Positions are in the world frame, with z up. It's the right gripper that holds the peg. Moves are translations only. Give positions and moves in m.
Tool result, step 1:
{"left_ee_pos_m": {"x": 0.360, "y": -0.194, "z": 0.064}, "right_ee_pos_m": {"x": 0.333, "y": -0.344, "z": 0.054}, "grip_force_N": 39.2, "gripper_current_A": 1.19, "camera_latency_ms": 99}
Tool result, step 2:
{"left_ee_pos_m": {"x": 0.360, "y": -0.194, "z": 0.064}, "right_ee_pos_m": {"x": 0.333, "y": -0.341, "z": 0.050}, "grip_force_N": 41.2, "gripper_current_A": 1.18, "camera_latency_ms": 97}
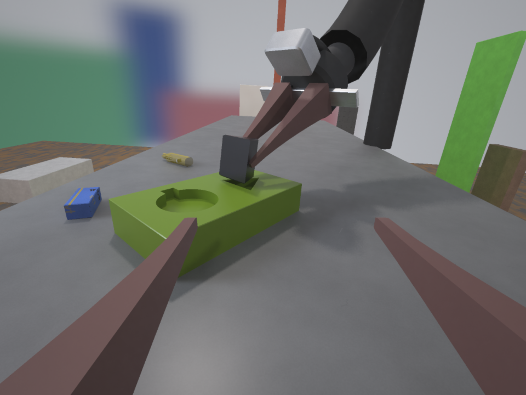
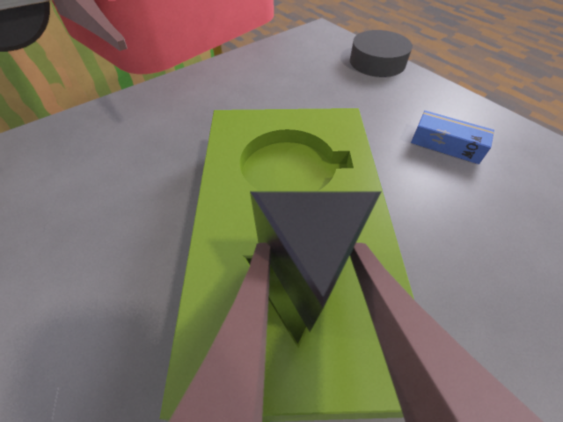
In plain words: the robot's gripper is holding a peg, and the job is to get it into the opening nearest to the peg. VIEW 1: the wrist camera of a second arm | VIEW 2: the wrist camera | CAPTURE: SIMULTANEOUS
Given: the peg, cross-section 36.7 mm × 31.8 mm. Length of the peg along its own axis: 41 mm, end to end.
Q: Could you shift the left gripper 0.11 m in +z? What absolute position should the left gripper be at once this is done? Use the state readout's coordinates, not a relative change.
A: {"x": 0.360, "y": -0.194, "z": 0.174}
